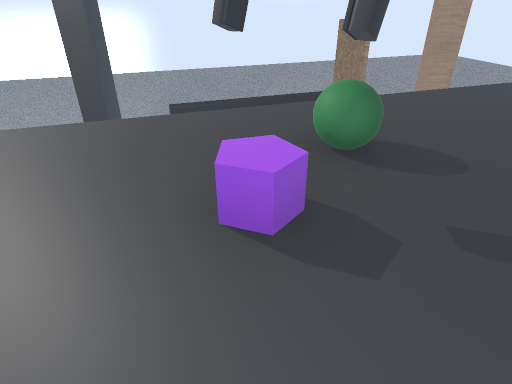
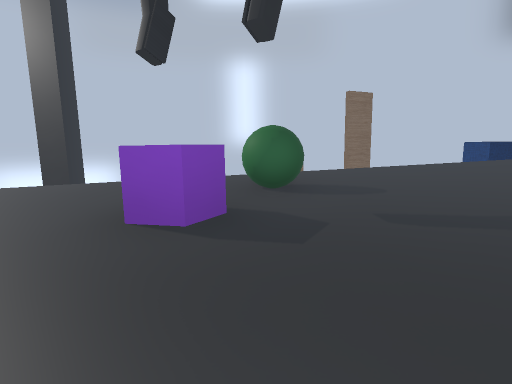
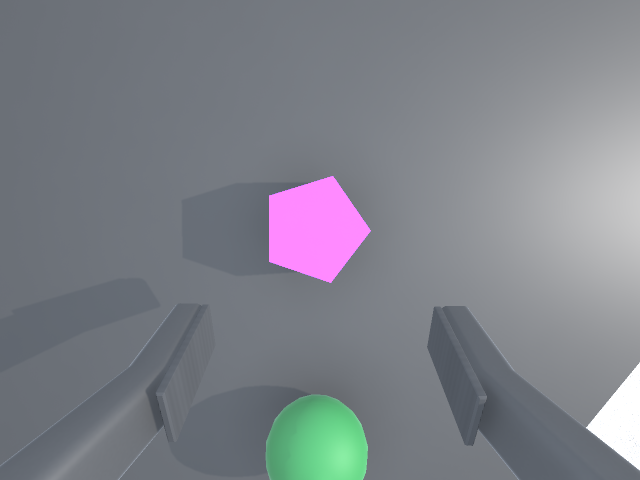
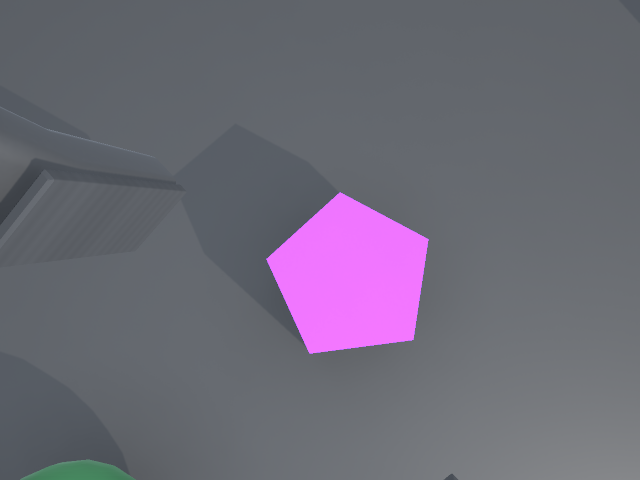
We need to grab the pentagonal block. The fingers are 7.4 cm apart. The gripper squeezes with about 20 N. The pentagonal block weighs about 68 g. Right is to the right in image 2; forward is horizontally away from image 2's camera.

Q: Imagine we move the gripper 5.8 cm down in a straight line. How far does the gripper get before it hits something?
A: All the way
